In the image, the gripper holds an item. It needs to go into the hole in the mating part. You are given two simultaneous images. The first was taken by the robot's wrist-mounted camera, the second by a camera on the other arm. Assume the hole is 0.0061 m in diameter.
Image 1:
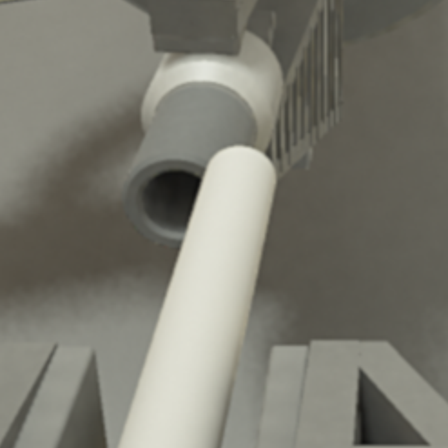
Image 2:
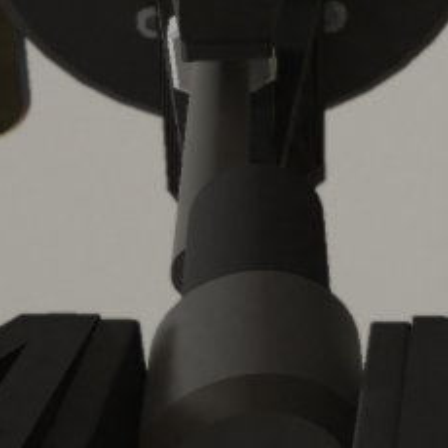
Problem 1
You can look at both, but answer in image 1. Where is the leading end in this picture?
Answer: [241, 176]

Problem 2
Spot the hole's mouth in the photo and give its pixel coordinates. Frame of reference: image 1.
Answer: [177, 204]

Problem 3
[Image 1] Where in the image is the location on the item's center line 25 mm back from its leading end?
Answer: [182, 401]

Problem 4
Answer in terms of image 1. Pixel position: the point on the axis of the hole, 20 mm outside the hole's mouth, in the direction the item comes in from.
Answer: [118, 373]

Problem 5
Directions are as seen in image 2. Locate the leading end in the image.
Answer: [209, 272]

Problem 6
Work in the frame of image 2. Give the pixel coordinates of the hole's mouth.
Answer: [256, 217]

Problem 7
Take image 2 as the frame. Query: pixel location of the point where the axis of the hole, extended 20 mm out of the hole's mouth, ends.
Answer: [257, 82]

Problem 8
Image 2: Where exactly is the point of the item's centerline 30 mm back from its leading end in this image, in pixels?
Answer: [221, 79]

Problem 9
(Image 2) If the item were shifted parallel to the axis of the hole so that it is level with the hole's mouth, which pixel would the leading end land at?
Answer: [208, 286]

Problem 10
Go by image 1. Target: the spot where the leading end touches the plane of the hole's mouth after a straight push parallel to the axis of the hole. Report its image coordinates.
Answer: [243, 166]

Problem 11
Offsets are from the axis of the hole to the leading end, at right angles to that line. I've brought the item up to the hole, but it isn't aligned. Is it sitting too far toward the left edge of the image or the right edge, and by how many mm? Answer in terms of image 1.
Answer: The right edge, 4.2 mm

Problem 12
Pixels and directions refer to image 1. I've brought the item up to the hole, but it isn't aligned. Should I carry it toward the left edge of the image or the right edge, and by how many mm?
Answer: The left edge, 4.2 mm

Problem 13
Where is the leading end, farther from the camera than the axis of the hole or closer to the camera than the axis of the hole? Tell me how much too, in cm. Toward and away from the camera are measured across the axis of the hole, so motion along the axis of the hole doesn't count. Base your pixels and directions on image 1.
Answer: Closer, 0.52 cm

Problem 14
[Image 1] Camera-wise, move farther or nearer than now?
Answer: Farther

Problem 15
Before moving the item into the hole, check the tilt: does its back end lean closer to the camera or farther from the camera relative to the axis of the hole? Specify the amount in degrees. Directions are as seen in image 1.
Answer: 0°
